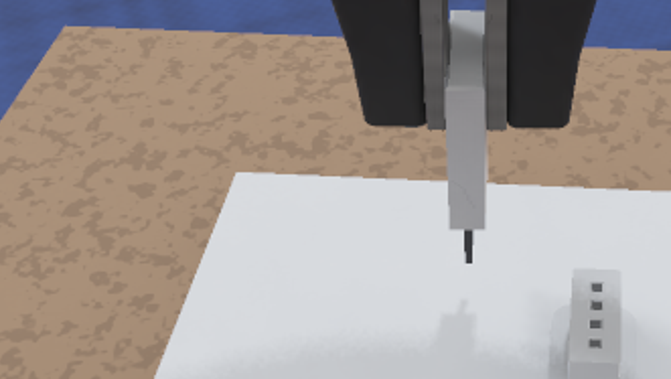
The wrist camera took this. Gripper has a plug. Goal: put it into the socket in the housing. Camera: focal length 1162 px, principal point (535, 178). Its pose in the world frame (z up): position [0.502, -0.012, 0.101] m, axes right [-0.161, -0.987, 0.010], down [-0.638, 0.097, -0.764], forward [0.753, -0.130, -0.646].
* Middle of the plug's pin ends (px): (469, 232)
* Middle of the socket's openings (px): (595, 313)
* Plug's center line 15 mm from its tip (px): (468, 130)
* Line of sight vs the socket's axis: 43 degrees
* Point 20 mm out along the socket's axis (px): (605, 158)
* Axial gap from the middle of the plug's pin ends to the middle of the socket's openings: 1.6 mm
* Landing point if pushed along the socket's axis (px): (470, 243)
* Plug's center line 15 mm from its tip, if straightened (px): (465, 119)
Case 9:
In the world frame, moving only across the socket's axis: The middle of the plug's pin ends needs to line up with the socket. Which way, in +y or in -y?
-y
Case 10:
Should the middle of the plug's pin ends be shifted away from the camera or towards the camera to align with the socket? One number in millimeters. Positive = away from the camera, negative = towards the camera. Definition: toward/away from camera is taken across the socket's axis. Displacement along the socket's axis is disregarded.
-9.9
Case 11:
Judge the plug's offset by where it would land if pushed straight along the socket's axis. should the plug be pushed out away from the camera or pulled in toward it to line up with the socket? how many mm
pulled in toward the camera, 9.9 mm
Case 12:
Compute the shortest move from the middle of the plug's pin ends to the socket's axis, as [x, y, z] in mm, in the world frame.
[-12.0, -11.2, 0.0]
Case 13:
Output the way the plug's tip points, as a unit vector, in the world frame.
[0.11, 0.00, -0.99]
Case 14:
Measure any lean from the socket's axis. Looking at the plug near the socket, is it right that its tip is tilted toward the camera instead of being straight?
No
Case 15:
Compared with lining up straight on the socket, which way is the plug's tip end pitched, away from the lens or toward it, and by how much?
Away from the lens, 6°
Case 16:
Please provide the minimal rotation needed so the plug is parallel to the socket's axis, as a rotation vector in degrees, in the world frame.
[0, 6, 0]
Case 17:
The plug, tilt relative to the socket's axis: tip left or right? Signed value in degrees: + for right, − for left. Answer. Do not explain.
-1
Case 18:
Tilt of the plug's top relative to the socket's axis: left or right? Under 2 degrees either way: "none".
none
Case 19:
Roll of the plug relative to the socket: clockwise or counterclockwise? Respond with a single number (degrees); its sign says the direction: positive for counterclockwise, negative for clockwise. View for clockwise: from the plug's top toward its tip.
4
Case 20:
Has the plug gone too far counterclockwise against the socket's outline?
Yes
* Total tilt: 6 degrees
